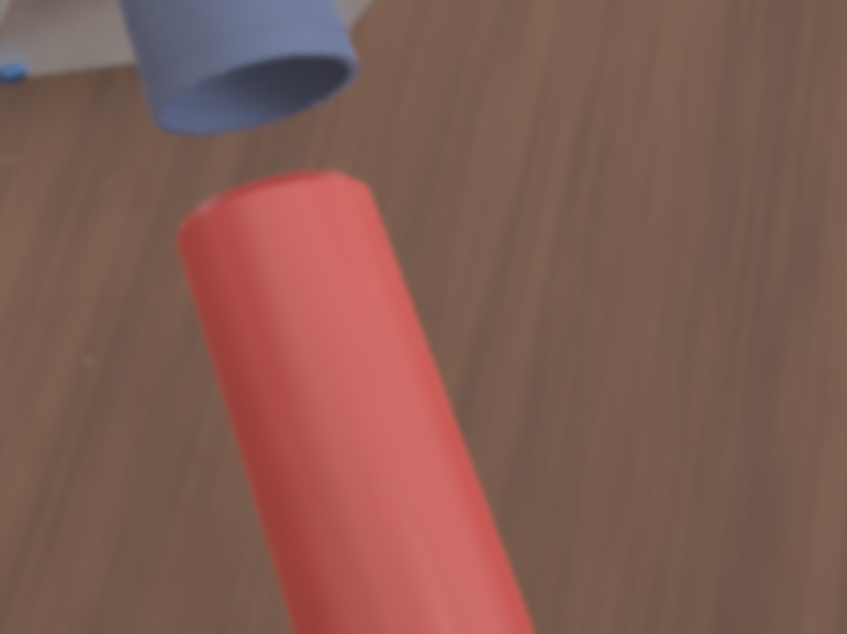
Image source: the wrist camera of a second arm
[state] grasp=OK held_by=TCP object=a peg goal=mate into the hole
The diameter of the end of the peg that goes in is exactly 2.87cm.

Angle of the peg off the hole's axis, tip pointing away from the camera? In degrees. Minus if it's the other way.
2

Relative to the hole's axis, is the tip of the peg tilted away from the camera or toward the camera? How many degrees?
Away, 2 degrees

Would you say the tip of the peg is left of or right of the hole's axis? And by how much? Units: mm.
Left, 3 mm

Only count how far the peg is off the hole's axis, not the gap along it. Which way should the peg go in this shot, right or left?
It should go right.
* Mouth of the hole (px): (255, 95)
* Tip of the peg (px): (267, 204)
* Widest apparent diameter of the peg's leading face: 170 px
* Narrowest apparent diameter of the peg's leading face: 49 px
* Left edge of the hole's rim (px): (161, 120)
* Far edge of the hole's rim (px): (263, 122)
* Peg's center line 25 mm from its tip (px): (325, 376)
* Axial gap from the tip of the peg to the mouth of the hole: 16 mm
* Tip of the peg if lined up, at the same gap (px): (288, 196)
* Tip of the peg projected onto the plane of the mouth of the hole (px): (235, 103)
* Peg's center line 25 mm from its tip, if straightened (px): (323, 377)
